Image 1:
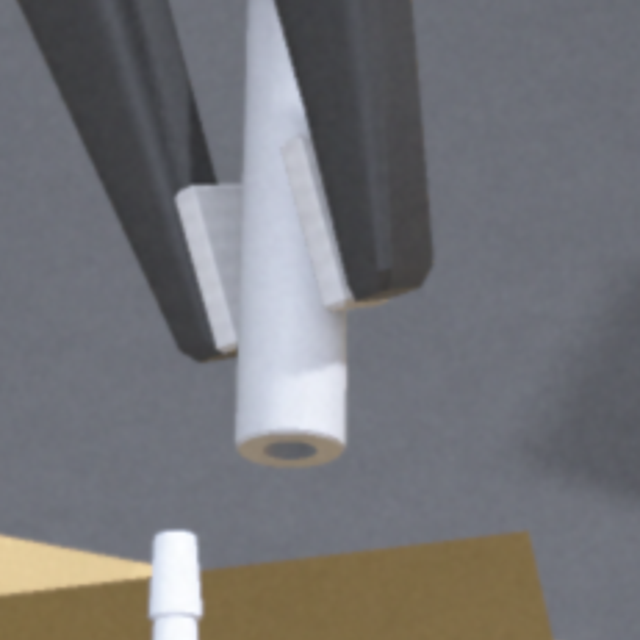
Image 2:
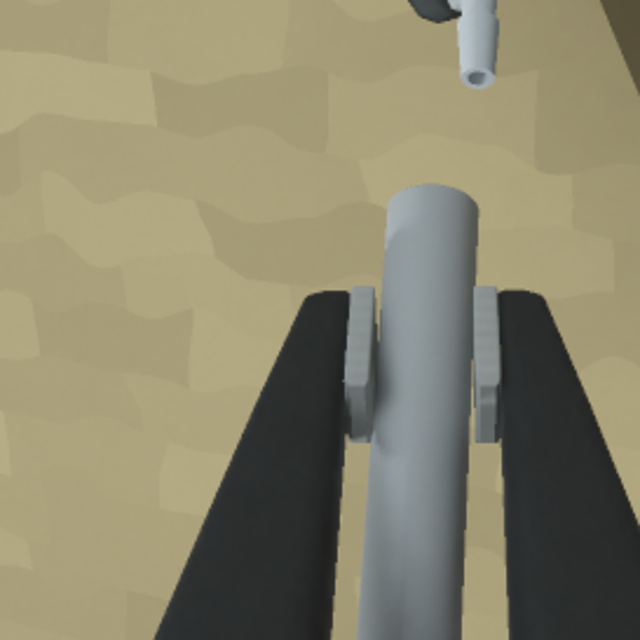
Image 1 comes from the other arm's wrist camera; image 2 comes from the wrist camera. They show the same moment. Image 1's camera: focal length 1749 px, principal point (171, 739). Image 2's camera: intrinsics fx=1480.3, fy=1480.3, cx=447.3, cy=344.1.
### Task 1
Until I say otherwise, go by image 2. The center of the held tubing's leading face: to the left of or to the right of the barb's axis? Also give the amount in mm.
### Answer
left, 4.3 mm

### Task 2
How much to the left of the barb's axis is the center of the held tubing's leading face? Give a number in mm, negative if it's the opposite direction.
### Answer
+4.3

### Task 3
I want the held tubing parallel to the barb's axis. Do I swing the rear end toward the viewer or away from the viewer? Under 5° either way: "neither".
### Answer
neither

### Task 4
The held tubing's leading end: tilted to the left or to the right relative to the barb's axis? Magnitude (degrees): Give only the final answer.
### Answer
right, 1°

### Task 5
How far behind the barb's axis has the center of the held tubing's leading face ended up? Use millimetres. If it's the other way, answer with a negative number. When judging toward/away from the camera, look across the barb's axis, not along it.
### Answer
+9.9

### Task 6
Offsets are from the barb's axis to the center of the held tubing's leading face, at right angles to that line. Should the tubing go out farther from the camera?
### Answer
No
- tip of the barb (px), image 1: (175, 537)
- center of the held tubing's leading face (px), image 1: (289, 450)
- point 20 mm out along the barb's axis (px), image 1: (174, 312)
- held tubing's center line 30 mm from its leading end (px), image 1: (297, 131)
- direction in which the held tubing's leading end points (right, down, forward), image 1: [-0.03, 0.98, -0.17]
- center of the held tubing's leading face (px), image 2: (433, 207)
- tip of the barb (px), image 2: (477, 78)
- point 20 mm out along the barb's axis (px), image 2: (475, 248)
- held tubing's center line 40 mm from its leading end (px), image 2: (412, 579)
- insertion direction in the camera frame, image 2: [0.02, -0.89, 0.46]
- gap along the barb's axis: 9.0 mm
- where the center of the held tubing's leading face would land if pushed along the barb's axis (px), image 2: (435, 135)
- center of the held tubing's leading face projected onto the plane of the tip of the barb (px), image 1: (291, 551)
